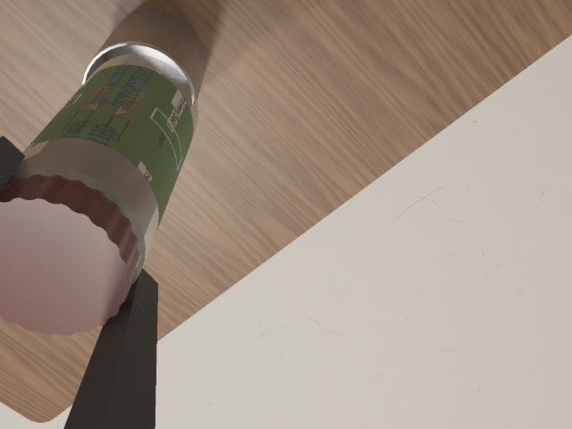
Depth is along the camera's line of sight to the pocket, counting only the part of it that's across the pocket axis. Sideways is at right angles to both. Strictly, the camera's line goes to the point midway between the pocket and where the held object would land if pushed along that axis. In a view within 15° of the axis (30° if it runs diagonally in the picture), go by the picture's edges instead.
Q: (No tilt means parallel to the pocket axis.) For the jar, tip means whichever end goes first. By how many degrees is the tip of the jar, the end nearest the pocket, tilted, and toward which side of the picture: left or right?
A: 2.8° to the right

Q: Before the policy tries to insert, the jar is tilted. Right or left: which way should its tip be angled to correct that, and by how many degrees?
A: Left, 2.8 degrees

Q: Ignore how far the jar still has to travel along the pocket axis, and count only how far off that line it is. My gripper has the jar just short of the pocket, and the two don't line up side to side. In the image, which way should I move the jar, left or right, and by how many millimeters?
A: Left, 3 mm

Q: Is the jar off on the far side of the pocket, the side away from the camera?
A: No
